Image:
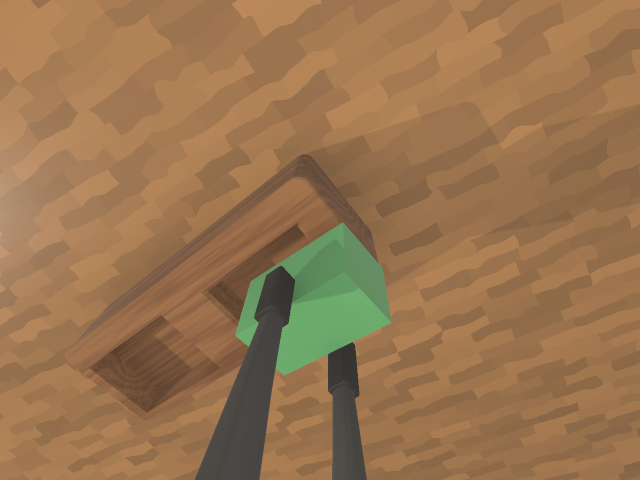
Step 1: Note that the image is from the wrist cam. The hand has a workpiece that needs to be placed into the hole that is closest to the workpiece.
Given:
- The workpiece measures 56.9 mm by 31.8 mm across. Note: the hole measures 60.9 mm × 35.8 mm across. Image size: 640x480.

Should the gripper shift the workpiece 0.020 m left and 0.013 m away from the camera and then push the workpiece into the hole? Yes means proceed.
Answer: No. Swing the workpiece's rear end 7.7 deg towards the camera, pivoting on its leading end. Then make that move, and slide it straight in.

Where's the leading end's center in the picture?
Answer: (315, 274)

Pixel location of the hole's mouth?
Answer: (273, 286)

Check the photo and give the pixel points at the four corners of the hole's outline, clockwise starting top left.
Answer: (206, 293), (297, 228), (342, 280), (252, 337)

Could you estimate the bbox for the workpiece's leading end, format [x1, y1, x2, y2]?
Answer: [250, 222, 382, 318]

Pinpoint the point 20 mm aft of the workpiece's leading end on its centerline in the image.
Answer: (313, 302)

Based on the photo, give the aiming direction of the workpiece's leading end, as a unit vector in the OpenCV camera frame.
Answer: [0.05, -0.54, 0.84]

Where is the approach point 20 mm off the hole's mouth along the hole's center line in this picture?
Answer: (267, 310)

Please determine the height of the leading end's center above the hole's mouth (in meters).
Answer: 0.004

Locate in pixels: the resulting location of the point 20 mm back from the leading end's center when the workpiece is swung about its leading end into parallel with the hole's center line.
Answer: (313, 298)

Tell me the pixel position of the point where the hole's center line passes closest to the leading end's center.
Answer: (272, 291)
